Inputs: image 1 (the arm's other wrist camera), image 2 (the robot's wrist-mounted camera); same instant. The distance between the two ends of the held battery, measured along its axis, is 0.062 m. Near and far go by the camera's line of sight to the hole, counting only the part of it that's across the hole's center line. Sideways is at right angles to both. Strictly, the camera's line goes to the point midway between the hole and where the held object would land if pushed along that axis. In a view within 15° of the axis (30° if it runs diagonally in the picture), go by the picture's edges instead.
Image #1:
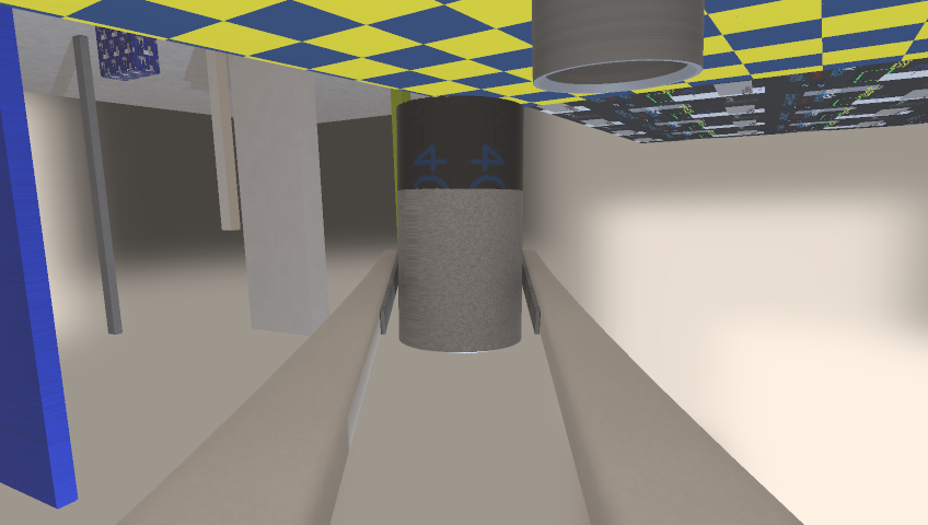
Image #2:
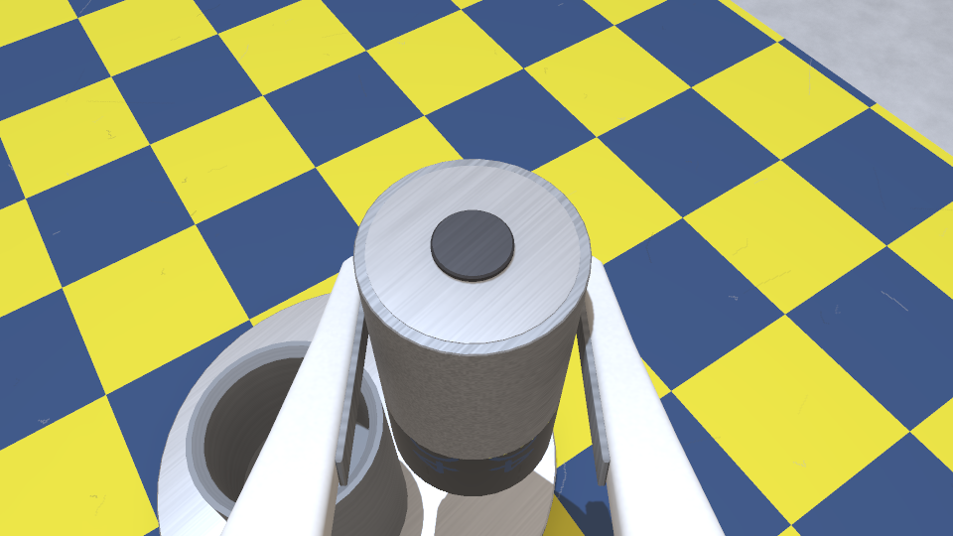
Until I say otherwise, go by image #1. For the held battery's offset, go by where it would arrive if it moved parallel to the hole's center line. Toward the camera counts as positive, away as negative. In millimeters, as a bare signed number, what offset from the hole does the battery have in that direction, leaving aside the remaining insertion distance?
6.6
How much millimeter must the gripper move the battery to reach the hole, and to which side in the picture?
39.7 mm to the right
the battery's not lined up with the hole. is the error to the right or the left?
to the left
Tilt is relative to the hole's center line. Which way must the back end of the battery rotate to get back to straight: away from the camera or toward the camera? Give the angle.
Away from the camera, 2°
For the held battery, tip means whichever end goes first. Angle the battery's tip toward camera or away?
toward
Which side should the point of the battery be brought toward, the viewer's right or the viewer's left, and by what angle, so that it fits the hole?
The viewer's left, 2°
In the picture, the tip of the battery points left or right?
right
